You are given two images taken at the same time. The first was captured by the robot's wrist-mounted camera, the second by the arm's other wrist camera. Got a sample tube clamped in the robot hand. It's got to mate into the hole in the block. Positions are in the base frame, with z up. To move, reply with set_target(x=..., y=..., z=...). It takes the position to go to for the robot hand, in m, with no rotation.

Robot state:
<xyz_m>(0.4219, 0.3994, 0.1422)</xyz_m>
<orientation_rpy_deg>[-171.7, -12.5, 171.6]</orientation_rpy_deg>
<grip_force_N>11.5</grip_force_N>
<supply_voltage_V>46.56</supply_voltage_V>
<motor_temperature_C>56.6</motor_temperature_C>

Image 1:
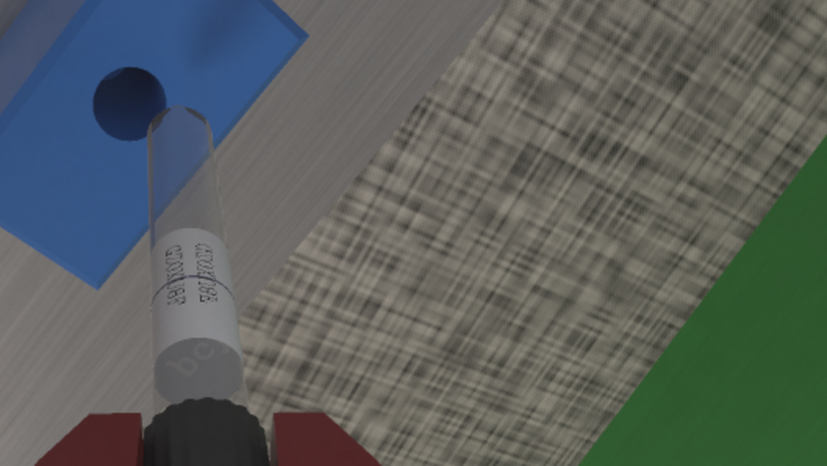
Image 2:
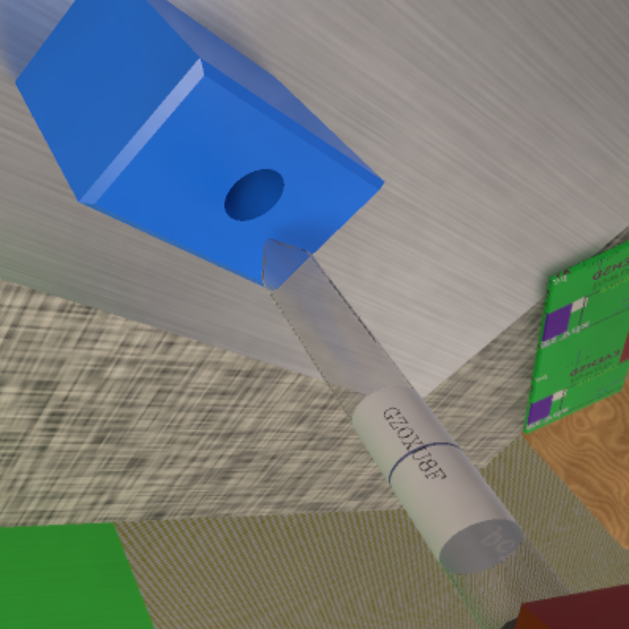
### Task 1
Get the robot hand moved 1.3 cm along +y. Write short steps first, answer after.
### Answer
Now at (0.4219, 0.3994, 0.1422)
Move by (0.0000, 0.0130, 0.0000)
x: 0.4219 + 0.0000 = 0.4219
y: 0.3994 + 0.0130 = 0.4124
z: 0.1422 + 0.0000 = 0.1422
Final answer: set_target(x=0.4219, y=0.4124, z=0.1422)

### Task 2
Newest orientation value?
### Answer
[-171.7, -12.5, 171.6]
